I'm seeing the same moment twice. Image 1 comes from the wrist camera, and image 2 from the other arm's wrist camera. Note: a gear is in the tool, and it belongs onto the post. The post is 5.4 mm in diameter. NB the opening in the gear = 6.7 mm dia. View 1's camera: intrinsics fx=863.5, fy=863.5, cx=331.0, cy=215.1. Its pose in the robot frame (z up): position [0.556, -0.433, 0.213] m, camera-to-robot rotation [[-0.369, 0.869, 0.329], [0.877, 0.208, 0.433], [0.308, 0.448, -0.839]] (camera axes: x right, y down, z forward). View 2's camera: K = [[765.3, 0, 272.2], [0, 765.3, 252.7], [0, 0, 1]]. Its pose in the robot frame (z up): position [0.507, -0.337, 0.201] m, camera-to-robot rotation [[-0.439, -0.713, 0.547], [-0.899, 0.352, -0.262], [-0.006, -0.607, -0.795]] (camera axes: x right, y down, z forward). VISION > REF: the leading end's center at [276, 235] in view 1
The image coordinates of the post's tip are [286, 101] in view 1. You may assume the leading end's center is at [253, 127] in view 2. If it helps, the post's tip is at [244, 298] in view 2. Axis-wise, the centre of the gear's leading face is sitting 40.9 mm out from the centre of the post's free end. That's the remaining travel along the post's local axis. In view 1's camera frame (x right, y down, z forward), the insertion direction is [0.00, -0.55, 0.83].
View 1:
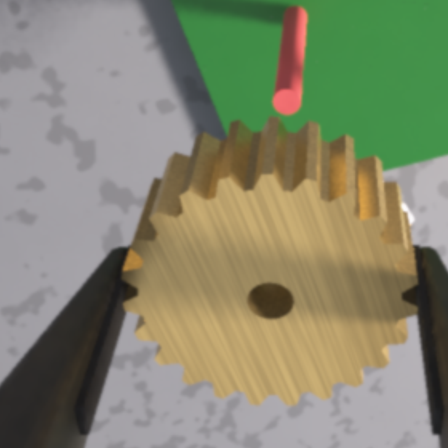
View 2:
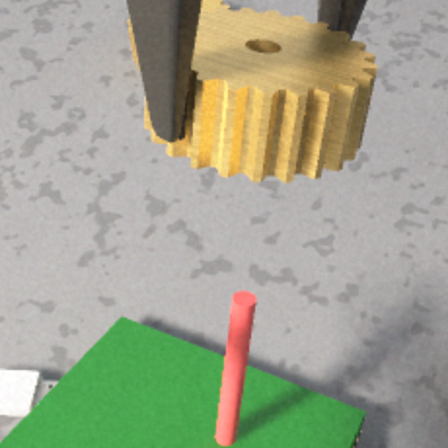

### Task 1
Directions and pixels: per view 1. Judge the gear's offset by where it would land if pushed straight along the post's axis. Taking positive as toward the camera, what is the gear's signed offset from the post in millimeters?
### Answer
-3 mm
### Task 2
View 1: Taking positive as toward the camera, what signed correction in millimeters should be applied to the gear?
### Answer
+3 mm
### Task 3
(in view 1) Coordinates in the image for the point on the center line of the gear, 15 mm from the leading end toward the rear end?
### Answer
[271, 295]
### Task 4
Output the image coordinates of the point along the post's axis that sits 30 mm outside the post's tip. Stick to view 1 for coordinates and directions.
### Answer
[279, 182]
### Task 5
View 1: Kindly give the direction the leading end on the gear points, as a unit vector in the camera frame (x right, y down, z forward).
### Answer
[0.00, -0.55, 0.83]
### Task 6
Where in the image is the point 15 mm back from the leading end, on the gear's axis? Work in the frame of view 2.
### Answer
[262, 52]
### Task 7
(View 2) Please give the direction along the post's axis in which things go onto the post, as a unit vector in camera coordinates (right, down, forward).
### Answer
[-0.12, 0.81, 0.58]
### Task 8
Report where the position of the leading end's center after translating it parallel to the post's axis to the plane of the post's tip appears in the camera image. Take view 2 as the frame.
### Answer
[233, 291]
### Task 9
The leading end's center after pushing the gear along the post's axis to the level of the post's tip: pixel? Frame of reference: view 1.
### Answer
[287, 116]
